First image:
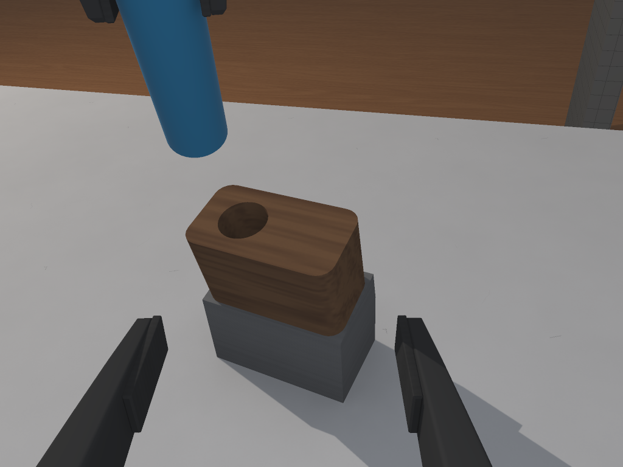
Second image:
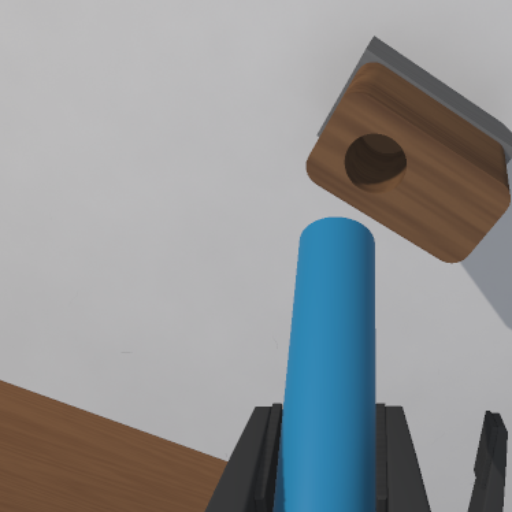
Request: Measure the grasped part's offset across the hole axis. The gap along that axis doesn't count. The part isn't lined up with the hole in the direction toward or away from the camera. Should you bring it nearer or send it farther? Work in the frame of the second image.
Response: Nearer

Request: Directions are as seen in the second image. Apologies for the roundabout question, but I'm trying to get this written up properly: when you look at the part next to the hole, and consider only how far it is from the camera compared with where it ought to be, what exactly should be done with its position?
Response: Move it closer to the camera

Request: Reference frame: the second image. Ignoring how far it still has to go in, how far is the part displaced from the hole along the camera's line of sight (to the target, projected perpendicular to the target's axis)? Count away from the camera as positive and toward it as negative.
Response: +5.9 mm

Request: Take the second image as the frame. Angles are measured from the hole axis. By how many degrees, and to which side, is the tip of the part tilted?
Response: 12° to the left

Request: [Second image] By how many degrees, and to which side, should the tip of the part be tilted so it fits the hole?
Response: 12° to the right

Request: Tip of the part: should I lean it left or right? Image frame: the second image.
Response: Right.

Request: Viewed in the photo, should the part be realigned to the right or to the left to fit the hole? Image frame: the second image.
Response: Right

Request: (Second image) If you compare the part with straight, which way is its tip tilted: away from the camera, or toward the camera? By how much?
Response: Toward the camera, 15 degrees

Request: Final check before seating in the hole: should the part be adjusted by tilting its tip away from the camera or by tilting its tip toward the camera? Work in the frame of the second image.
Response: It should be adjusted by tilting its tip 15° away from the camera.
